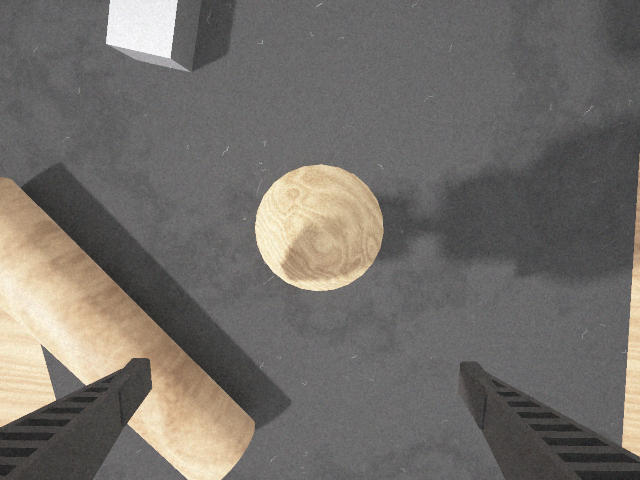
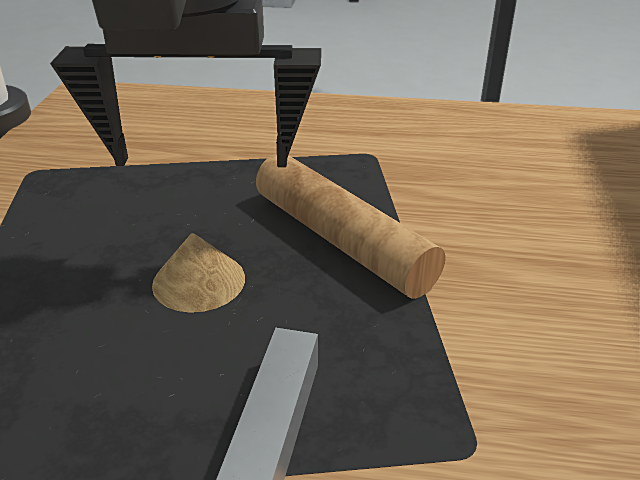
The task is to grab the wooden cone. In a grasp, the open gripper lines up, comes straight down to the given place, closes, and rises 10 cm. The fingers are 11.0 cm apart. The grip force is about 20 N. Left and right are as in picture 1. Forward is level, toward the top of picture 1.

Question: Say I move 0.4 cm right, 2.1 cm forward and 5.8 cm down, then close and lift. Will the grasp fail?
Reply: Yes.
